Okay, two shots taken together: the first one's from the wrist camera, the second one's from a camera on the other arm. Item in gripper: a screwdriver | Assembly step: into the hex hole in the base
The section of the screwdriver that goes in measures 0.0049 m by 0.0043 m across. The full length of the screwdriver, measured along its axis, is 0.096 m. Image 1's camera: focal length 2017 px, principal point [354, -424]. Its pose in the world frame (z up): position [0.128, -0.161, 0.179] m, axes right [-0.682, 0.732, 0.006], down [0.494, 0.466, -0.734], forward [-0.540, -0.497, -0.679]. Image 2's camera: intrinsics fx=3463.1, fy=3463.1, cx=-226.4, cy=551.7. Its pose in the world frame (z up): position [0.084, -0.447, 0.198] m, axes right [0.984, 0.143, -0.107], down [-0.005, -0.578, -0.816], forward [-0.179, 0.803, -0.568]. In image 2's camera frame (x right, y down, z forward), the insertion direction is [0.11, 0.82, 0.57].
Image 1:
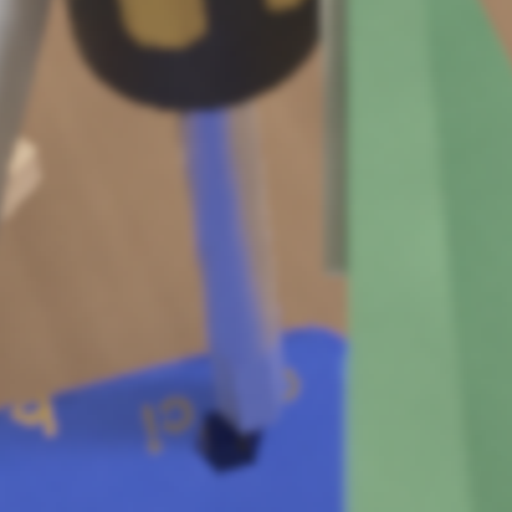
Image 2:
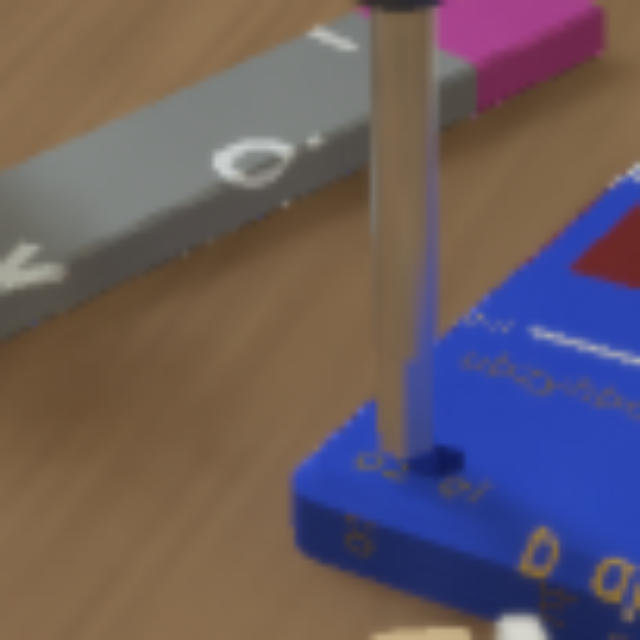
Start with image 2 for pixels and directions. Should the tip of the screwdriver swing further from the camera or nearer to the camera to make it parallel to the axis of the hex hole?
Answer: nearer
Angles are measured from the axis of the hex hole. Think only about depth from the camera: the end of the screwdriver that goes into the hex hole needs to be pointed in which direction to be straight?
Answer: Toward the camera
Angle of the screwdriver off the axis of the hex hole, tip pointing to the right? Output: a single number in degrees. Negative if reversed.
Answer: 0
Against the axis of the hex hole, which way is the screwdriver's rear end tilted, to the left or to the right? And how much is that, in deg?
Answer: 0°
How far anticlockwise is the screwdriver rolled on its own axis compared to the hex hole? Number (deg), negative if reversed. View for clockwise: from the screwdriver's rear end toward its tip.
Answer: -1
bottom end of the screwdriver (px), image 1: [252, 401]
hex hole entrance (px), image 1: [229, 438]
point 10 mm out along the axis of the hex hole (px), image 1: [223, 372]
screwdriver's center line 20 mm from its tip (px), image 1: [232, 246]
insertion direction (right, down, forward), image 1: [-0.01, 0.73, 0.68]
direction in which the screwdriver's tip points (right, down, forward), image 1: [0.03, 0.76, 0.65]
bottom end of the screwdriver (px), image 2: [405, 444]
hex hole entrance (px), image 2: [437, 461]
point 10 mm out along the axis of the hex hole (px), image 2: [437, 356]
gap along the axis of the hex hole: 2 mm
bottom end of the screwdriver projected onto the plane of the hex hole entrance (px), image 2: [405, 462]
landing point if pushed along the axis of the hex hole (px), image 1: [253, 412]
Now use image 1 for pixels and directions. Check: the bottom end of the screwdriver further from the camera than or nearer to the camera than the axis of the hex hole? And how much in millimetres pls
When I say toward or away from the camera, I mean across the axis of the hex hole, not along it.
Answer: further, 2 mm
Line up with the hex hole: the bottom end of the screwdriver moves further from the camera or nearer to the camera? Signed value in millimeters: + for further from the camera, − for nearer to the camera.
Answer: -2
